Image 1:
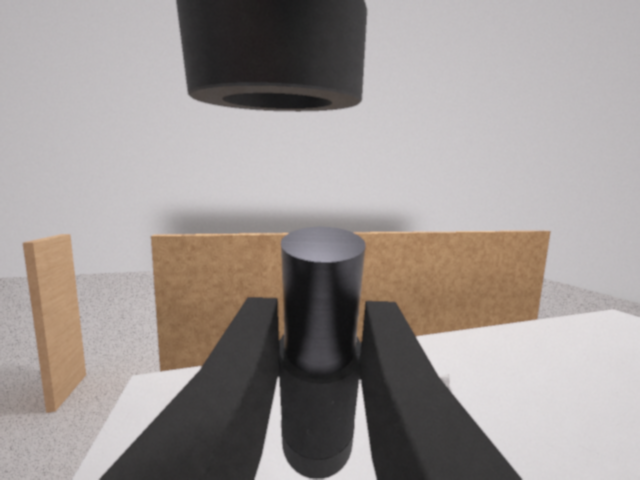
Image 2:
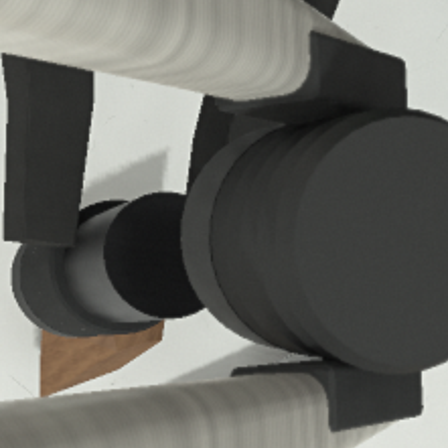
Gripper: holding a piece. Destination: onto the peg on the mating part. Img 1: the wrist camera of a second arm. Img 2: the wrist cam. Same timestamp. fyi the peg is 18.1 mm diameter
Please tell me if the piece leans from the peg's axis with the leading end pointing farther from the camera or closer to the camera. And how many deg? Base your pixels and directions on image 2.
farther, 1°

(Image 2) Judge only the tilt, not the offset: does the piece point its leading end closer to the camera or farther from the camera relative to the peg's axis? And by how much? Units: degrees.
farther, 1°

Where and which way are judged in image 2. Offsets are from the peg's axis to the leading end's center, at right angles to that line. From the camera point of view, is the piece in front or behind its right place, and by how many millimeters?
Behind, 8.4 mm

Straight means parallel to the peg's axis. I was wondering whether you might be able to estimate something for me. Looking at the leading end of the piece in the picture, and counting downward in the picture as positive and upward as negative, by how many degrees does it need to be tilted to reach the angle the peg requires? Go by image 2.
+5°
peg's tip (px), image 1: [323, 241]
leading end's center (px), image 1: [278, 102]
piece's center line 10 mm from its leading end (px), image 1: [276, 32]
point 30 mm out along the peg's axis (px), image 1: [328, 81]
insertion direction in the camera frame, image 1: [-0.02, 0.91, 0.41]
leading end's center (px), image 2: [291, 237]
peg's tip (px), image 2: [169, 255]
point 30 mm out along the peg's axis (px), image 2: [234, 239]
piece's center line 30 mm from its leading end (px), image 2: [387, 241]
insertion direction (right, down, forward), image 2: [-0.51, 0.02, 0.86]
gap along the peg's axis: 26.6 mm
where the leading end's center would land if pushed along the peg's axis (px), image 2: [227, 251]
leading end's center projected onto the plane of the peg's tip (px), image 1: [283, 244]

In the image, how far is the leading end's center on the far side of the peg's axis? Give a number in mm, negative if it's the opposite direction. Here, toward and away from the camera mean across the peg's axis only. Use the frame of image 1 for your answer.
-1.1

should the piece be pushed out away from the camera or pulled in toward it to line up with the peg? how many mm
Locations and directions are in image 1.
pushed out away from the camera, 1.1 mm
